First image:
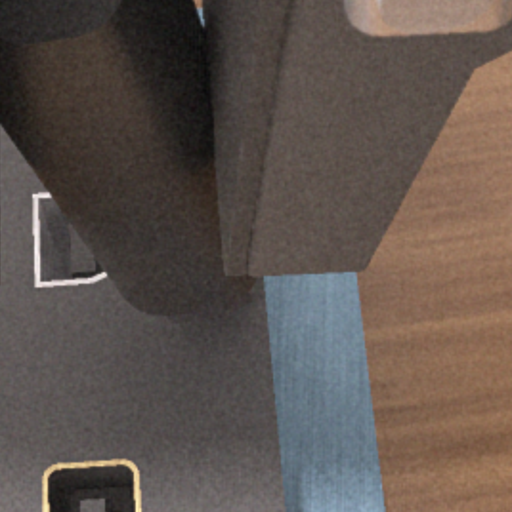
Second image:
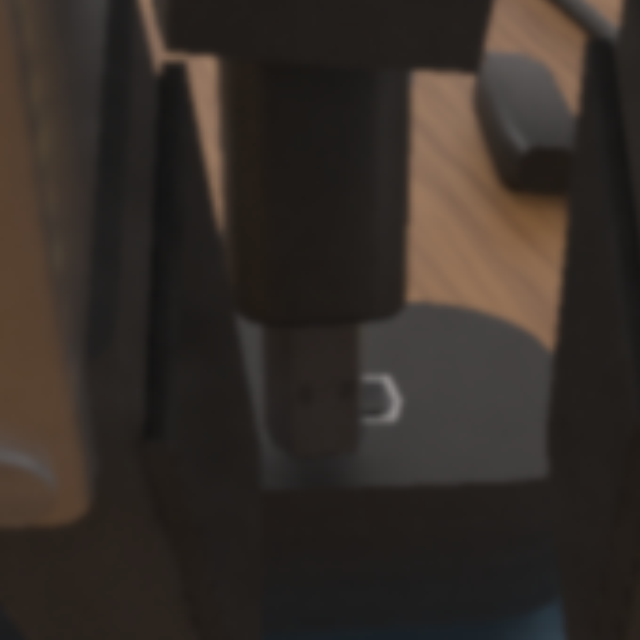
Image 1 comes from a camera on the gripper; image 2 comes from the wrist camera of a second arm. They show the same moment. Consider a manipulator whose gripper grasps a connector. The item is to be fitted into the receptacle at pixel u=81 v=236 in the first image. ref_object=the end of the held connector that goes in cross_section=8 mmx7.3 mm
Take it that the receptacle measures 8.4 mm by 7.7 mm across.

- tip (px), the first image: (209, 277)
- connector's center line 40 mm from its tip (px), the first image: (106, 72)
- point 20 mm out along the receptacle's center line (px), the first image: (50, 134)
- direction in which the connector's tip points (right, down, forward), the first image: [0.23, 0.33, 0.91]
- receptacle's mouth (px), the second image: (350, 398)
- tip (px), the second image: (316, 440)
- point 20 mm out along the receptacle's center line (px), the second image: (369, 188)
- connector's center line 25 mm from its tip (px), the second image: (314, 139)
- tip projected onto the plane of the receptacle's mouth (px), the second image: (315, 460)
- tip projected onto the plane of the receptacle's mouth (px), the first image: (210, 285)

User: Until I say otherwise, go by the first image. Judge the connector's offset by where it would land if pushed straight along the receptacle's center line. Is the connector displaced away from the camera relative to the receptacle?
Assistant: No

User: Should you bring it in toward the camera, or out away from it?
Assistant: Out away from it

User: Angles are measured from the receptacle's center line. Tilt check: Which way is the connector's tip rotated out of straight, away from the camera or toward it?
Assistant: The tip is rotated 2° away from the camera.

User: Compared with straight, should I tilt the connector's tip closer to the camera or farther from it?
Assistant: Closer to the camera.

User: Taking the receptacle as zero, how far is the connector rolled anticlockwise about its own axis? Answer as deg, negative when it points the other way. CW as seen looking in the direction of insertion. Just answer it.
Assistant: 0

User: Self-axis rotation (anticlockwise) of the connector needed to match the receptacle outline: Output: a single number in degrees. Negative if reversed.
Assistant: 0

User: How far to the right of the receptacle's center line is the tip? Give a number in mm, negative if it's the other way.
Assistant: 11

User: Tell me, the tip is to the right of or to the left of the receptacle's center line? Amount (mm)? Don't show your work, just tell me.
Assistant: right, 11 mm

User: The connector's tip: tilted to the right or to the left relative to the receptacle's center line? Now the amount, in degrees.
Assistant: right, 8°
